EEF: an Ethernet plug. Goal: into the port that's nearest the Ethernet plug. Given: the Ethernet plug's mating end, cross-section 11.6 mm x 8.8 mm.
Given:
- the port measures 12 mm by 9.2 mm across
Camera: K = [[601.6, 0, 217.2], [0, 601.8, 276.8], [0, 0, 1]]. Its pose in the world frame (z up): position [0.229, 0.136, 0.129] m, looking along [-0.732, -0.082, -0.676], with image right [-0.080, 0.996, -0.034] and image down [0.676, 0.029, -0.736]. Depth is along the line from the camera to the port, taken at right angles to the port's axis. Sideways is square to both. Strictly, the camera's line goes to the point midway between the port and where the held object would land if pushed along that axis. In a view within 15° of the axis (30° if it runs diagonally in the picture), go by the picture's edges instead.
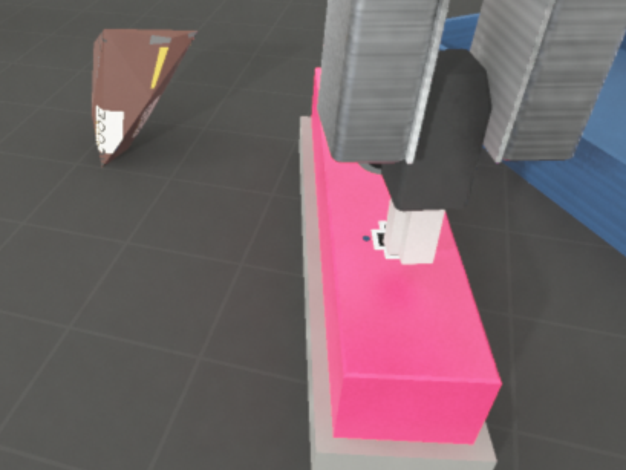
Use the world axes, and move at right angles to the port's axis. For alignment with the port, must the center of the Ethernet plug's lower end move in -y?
no
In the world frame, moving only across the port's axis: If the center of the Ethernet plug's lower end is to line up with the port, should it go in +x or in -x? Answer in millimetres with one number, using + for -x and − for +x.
11.0
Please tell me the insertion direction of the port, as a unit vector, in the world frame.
[0.00, 0.00, -1.00]
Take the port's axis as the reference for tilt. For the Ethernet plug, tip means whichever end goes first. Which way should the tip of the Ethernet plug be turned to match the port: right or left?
Left
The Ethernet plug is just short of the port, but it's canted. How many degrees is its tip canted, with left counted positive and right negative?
-1.7°
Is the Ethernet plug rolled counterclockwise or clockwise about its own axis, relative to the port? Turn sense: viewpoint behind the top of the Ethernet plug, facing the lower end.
counterclockwise
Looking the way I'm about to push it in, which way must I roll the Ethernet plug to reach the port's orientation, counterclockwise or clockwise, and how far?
Clockwise, 4.9°.
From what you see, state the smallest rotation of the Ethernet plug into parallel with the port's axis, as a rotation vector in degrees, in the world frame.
[-1, 2, 0]
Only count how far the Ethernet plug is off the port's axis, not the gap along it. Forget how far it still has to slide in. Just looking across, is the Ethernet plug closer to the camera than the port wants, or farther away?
closer
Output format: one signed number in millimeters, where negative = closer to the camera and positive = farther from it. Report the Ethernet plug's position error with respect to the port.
-10.8
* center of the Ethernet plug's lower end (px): (410, 248)
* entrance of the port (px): (401, 239)
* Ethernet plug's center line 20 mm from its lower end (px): (425, 169)
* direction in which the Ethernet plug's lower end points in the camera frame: [0.05, 0.76, 0.65]
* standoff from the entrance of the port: 6.6 mm
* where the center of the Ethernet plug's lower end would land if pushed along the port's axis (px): (405, 269)
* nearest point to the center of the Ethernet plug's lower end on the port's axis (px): (406, 218)
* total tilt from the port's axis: 2.4 deg
